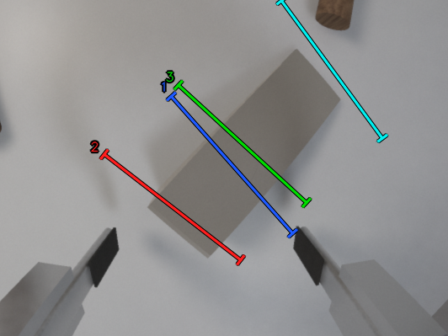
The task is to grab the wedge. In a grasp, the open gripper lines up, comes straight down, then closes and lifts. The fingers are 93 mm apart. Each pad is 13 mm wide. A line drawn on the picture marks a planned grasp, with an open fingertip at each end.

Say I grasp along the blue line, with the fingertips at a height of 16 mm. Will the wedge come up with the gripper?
Yes
